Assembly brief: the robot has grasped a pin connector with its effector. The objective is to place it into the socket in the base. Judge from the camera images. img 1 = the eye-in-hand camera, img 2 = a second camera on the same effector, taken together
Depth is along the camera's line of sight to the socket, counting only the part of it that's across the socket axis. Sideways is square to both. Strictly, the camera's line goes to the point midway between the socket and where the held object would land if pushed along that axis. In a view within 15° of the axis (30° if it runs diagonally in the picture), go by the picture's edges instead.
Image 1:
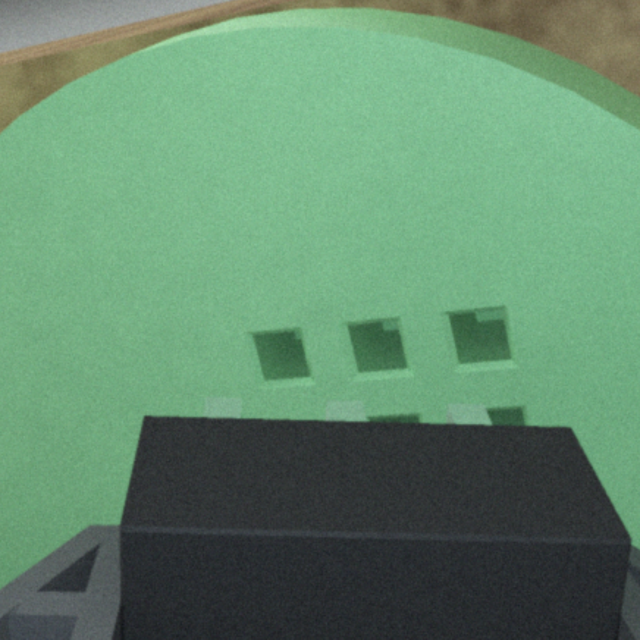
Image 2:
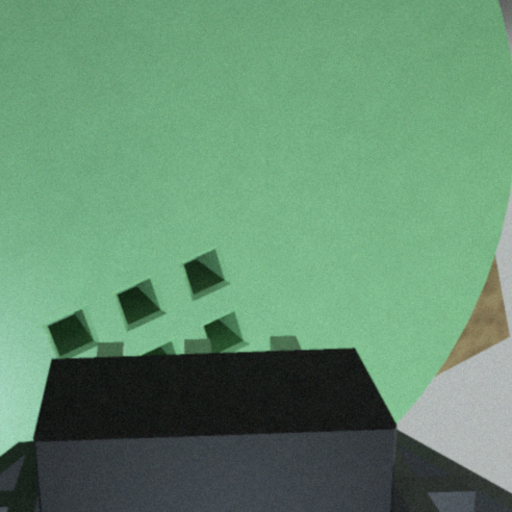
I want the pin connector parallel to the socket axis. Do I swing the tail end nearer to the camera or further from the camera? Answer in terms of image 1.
Further

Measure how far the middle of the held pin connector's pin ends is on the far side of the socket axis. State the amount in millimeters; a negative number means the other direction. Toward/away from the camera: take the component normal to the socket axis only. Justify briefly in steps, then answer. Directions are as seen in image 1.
Image 1: leading end at [340, 470], socket at [386, 397]
Image 2: leading end at [198, 388], socket at [151, 334]
Let g be the gap along the axis, d the offset away from image 1's camera, and s the offset to the right in image 1
s ≈ -0.6 mm
In image 1 it looks 8.7 mm out along the axis: 0.5 g + 0.87 d = 8.7
In image 2 it looks 10.1 mm out along the axis: 0.49 g - 0.47 d - 0.73 s = 10.1
Solving: g = 18.9 mm, d = -0.9 mm
Answer: -0.9

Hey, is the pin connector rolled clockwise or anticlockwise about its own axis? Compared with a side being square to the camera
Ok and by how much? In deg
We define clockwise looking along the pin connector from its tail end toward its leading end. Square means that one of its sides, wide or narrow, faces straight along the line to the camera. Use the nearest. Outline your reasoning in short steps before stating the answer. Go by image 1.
Across its leading end, its midline runs from [204, 467] to [477, 474]
Square to the camera, that would run from [205, 486] to [477, 454]
So it's rolled about 9° clockwise
Answer: Clockwise, 9 degrees

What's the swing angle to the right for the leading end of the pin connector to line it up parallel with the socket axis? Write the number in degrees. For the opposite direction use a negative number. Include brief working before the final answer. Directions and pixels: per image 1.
Leading end at [340, 470]
20 mm back along its center line: [355, 590]
If it were straight, that would be at [277, 587]
The difference has a component of 70.3 px to the right
At about 12.0 px/mm, that's 70.3 / 12.0 = 5.9 mm
Its tail end leans asin(5.9 / 20) = 17° that way, so its leading end points to the left
Answer: 17

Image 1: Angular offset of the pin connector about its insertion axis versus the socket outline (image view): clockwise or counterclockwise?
clockwise

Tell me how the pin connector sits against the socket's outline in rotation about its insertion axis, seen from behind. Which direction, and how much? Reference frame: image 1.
Clockwise, 16 degrees
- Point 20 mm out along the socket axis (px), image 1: [340, 485]
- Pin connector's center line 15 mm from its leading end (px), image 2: [205, 449]
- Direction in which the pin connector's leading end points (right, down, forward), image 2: [0.00, -0.29, 0.96]
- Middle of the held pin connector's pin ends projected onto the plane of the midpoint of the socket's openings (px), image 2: [153, 339]
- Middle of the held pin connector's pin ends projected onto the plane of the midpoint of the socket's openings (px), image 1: [384, 389]
